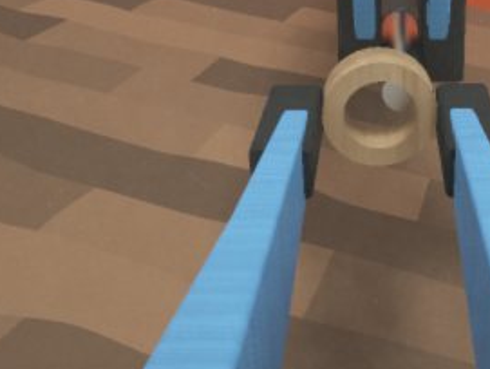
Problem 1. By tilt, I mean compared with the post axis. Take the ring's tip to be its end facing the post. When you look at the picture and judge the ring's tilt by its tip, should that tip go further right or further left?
The tip should go further right.
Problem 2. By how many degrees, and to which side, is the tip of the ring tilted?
4° to the left
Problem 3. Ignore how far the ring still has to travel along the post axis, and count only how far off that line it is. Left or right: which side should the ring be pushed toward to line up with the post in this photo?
right
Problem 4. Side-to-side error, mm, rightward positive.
-5 mm
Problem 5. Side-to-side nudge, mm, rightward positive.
5 mm
